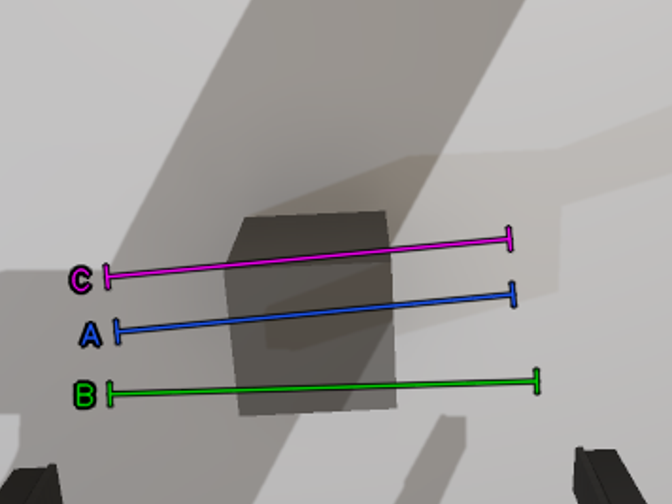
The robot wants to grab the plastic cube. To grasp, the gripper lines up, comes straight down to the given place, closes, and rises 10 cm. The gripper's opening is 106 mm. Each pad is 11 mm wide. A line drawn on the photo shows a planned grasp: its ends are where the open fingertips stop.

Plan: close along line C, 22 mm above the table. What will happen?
It's held firmly, and lifts cleanly.
